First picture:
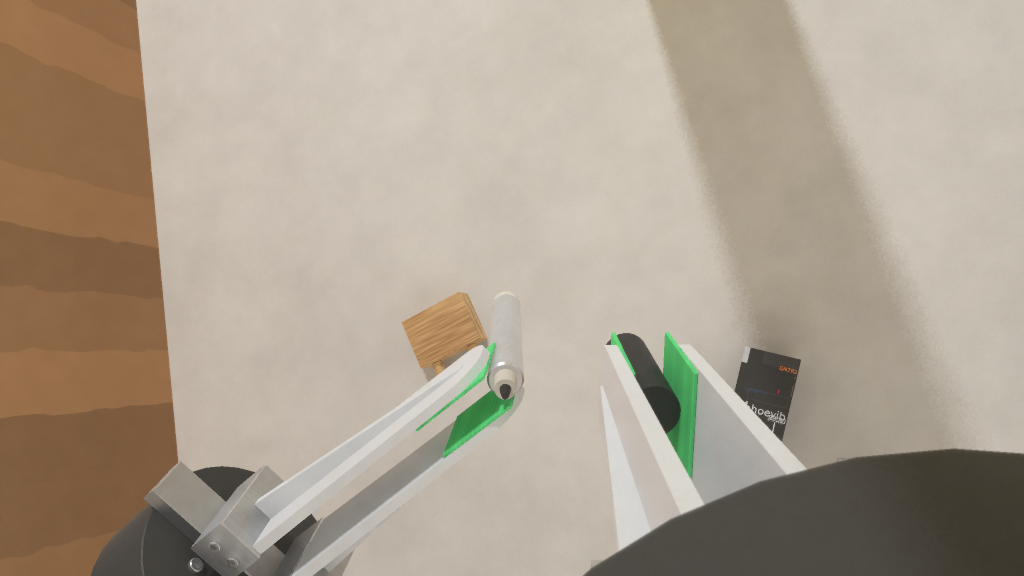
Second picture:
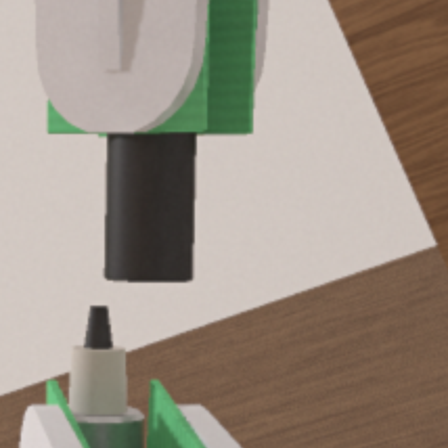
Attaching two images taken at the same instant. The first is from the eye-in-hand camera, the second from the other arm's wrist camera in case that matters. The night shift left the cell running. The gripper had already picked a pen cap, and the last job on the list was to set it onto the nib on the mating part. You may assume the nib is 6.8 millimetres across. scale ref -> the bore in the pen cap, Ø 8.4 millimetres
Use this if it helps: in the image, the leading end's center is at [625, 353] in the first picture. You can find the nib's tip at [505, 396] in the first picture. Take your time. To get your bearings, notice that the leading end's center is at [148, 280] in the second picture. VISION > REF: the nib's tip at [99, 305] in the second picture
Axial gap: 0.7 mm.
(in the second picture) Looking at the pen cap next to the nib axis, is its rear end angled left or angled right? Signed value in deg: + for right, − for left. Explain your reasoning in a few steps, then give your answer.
Leading end at [148, 280]
10 mm back along its center line: [149, 207]
If it were straight, that would be at [149, 207]
The difference has a component of 0.4 px right
At about 7.5 px/mm, that's 0.4 / 7.5 = 0.1 mm
Its rear end leans asin(0.1 / 10) = 1° that way, so its leading end points left
Answer: 1

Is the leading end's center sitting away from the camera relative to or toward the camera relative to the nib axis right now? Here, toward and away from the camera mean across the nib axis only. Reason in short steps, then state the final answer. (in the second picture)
The second picture: leading end at [148, 280], nib at [99, 305]
The first picture: leading end at [625, 353], nib at [505, 396]
Let g be the gap along the axis, d the offset away from the second picture's camera, and s the offset to the right in the second picture
s ≈ 6.0 mm
In the second picture it looks 3.6 mm out along the axis: 1.0 g + 0.09 d = 3.6
In the first picture it looks 32.3 mm across the axis (right is positive): 0.85 d + 0.53 s = 32.3
Solving: g = 0.5 mm, d = 34.3 mm
Answer: Away
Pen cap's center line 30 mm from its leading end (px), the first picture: [645, 395]
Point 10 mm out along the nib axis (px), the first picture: [505, 410]
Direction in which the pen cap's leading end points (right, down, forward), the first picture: [-0.01, -0.24, 0.97]
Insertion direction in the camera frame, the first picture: [0.00, -0.24, 0.97]
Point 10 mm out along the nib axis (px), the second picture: [100, 219]
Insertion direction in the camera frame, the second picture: [0.00, 1.00, 0.08]
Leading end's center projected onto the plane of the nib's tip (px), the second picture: [148, 285]
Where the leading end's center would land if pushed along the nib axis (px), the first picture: [624, 352]

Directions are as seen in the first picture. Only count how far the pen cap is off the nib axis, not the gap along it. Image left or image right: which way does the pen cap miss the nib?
Image right
